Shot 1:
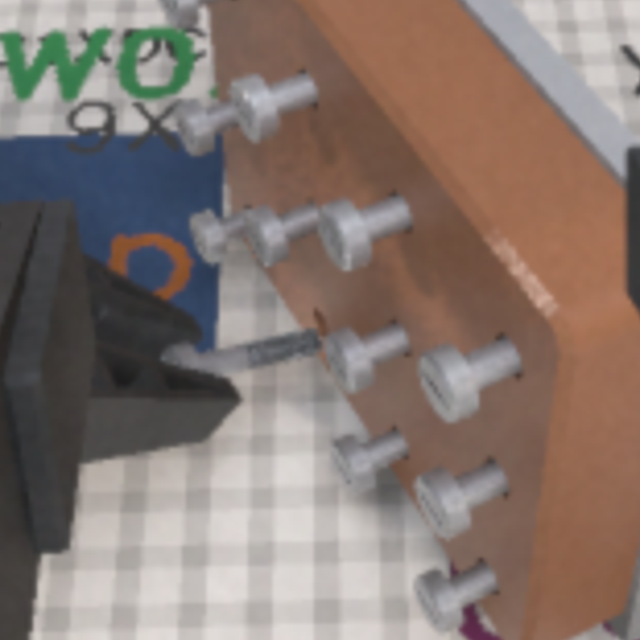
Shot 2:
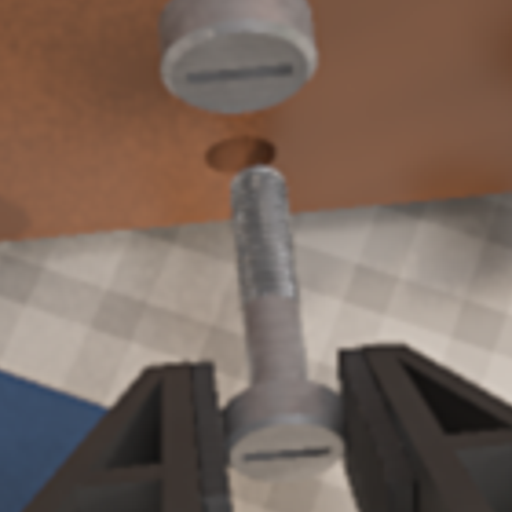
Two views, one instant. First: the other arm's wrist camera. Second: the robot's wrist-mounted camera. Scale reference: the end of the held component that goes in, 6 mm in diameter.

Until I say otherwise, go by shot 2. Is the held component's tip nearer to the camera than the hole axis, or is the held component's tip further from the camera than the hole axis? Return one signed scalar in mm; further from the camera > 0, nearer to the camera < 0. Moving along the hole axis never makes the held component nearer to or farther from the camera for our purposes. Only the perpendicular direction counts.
2
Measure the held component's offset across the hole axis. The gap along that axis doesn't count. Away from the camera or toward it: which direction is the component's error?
Away from the camera.
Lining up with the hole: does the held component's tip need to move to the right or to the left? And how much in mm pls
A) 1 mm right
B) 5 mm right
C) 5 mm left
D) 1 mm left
D
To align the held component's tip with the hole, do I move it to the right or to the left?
Left
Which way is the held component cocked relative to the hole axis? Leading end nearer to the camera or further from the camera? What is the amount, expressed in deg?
Further, 14.3 deg
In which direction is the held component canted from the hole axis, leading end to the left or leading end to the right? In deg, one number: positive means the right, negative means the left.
0.3
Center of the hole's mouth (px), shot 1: (321, 324)
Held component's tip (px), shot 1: (315, 340)
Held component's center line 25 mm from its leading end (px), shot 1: (205, 366)
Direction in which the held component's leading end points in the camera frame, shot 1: [0.86, -0.18, 0.47]
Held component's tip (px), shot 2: (257, 185)
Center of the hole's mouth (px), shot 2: (240, 155)
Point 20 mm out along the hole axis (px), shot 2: (260, 337)
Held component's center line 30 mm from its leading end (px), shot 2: (284, 431)
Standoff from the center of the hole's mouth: 2 mm
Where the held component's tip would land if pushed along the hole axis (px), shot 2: (255, 165)
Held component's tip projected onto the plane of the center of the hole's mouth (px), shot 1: (325, 336)
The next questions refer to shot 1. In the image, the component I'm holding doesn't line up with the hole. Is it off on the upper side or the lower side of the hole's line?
lower
